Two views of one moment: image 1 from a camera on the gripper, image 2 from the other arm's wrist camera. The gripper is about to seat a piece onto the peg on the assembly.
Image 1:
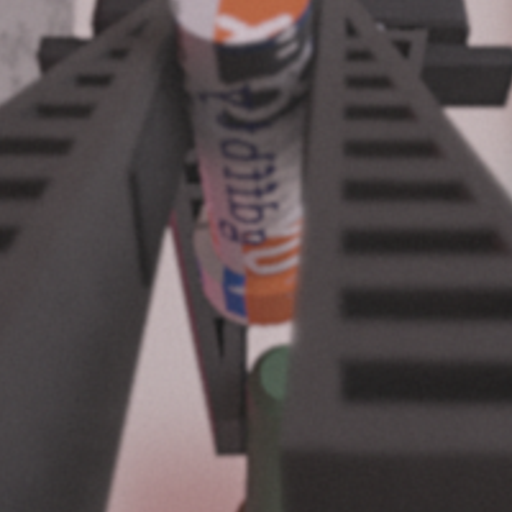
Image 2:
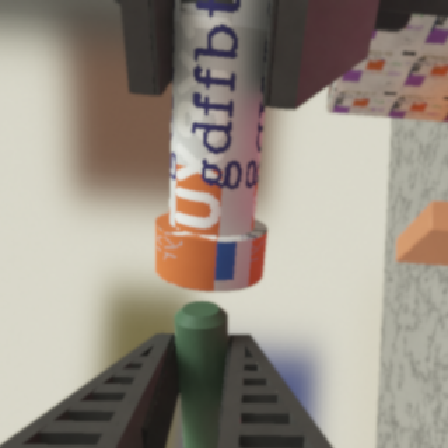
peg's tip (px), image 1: [287, 373]
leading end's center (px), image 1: [268, 264]
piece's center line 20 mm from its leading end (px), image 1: [259, 175]
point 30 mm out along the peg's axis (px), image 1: [298, 246]
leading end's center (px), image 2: [209, 271]
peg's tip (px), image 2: [200, 308]
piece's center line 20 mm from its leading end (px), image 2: [216, 148]
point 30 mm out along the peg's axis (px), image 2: [193, 148]
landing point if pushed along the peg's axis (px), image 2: [211, 331]
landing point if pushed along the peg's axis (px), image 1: [266, 310]
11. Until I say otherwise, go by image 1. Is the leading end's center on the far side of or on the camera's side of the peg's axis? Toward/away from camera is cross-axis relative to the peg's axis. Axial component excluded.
far side
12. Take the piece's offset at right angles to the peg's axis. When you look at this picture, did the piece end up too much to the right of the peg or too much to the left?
left
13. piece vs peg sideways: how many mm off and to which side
3.5 mm, left
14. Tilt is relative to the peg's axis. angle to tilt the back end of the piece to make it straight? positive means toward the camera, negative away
-2.3°
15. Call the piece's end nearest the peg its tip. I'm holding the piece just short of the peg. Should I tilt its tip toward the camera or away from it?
Toward the camera.
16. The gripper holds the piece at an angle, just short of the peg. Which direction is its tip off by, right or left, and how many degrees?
Right, 4.6 degrees
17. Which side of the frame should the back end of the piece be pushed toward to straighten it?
Right
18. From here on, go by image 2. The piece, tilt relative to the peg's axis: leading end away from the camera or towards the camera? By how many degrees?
1.5° towards
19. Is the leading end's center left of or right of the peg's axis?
right
